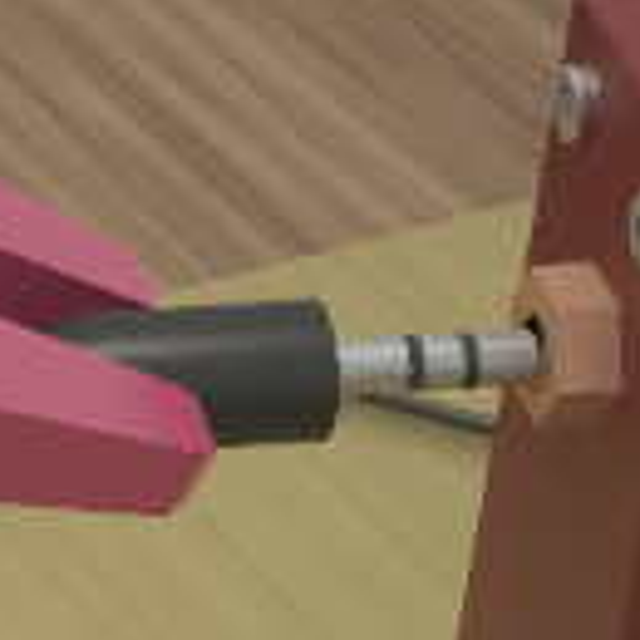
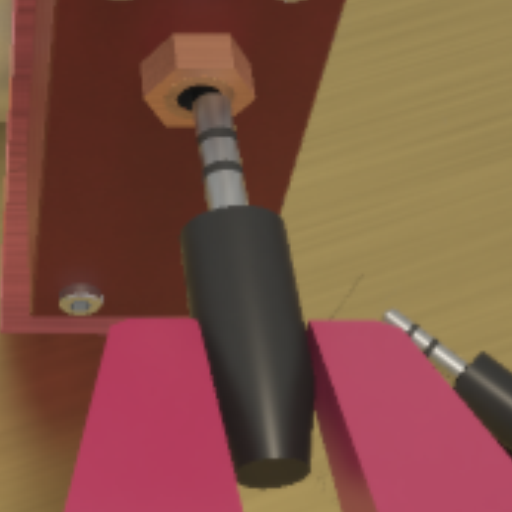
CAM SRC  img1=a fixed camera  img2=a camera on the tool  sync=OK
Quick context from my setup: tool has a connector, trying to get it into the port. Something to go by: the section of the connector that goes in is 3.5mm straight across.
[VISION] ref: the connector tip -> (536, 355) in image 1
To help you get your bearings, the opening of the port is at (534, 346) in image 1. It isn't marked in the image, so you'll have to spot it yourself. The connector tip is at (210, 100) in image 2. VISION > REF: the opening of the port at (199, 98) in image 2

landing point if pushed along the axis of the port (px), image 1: (539, 355)
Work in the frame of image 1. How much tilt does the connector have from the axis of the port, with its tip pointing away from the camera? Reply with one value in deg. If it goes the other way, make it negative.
+1
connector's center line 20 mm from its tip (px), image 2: (242, 297)
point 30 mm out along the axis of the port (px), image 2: (237, 409)
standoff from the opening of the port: 0.2 mm
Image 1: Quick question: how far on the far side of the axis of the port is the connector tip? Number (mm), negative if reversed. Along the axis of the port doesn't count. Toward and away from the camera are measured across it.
-0.8
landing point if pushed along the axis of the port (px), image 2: (210, 98)
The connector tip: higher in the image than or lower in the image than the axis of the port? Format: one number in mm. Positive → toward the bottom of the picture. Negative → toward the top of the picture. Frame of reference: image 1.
+0.6
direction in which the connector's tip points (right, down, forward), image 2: [-0.03, -0.76, 0.65]
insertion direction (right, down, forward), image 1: [1.00, -0.04, 0.05]
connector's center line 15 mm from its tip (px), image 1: (301, 371)
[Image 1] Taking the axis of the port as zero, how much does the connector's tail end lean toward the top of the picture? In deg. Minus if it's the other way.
-1
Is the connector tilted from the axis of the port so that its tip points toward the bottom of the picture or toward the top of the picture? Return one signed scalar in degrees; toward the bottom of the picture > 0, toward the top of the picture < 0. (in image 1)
-1
